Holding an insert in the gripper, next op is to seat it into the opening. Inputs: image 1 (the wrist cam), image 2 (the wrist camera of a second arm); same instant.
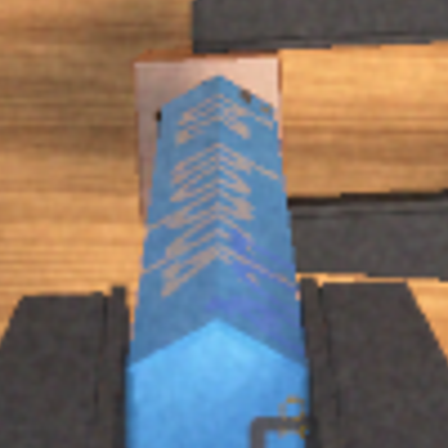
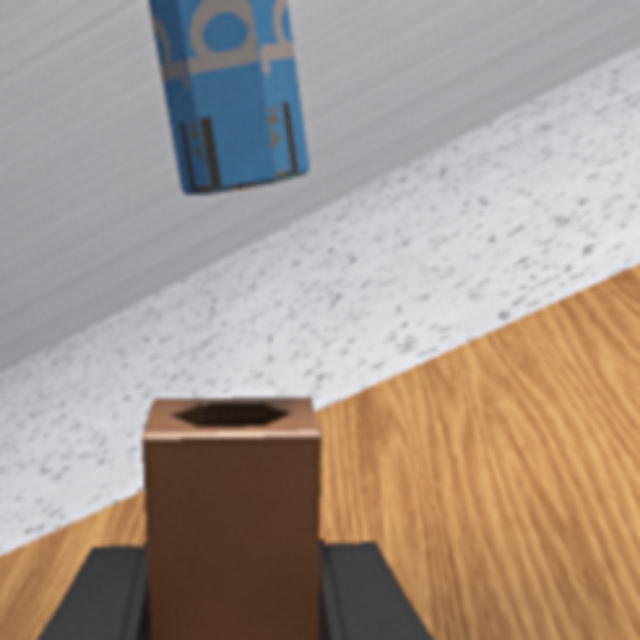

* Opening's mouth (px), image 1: (209, 141)
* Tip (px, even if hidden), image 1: (218, 137)
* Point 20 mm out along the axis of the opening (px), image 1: (209, 154)
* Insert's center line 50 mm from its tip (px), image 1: (217, 272)
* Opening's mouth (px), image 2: (231, 413)
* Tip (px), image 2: (246, 185)
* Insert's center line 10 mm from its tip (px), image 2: (229, 80)
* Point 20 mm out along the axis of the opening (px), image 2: (228, 227)
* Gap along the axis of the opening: 24.2 mm
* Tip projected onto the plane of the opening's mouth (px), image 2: (249, 415)
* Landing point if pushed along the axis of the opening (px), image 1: (218, 123)
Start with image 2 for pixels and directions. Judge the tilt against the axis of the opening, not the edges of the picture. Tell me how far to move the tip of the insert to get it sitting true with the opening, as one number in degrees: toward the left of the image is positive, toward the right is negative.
9°
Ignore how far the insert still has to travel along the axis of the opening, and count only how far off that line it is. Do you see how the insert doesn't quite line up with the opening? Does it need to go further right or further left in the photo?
It needs to go further left.
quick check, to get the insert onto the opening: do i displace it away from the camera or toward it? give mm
away from the camera, 1.1 mm
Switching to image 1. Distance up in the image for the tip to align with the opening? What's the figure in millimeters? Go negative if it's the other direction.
-2.0
